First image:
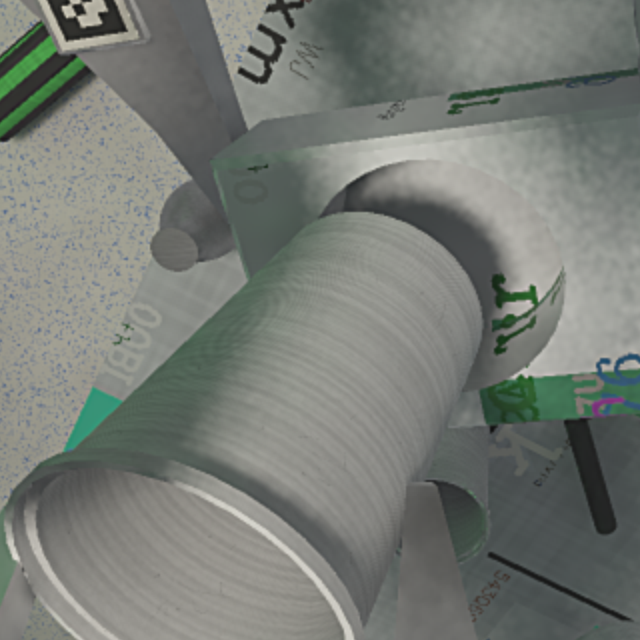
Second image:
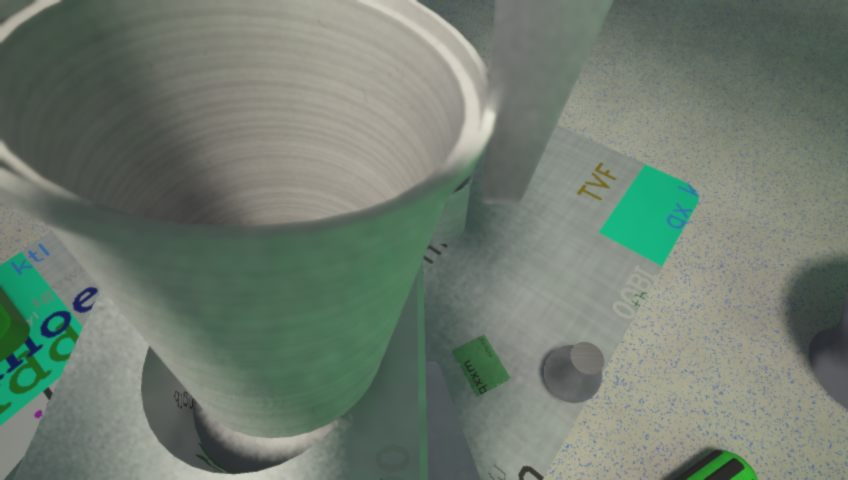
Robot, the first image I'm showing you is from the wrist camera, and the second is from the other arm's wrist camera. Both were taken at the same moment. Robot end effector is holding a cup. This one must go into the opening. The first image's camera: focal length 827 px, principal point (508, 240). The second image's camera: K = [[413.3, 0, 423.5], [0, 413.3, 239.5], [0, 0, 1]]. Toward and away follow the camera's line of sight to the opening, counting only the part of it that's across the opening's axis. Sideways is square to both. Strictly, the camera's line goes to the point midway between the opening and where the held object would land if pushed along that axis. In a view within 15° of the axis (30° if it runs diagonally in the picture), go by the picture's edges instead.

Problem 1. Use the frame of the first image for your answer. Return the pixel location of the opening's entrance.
(434, 283)
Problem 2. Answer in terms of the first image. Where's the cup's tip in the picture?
(379, 306)
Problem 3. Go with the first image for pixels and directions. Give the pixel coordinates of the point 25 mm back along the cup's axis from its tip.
(317, 398)
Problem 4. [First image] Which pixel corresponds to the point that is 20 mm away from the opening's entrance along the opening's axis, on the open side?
(412, 339)
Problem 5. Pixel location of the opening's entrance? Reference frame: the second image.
(259, 348)
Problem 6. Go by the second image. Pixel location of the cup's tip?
(289, 337)
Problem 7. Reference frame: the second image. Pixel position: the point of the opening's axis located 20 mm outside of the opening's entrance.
(226, 311)
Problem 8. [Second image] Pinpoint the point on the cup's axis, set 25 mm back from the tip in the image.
(282, 268)
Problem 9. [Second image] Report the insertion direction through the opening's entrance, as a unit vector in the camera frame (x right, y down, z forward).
[-0.03, 0.55, 0.83]
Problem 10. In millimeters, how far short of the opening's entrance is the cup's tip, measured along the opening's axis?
8 mm
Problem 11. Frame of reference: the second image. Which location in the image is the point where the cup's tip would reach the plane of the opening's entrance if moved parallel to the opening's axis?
(298, 349)
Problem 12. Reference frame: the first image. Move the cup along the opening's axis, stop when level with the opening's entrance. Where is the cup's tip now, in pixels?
(389, 286)
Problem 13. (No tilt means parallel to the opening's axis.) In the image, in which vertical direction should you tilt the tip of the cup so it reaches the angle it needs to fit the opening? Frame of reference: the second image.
Up
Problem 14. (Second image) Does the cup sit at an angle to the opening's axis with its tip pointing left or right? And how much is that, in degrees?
10.2° left
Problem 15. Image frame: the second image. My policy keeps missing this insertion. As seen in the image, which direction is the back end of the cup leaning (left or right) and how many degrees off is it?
Right, 10.2 degrees
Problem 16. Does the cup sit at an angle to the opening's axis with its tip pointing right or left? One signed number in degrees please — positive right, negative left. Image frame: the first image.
+5.9
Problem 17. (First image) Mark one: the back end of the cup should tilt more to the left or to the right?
right
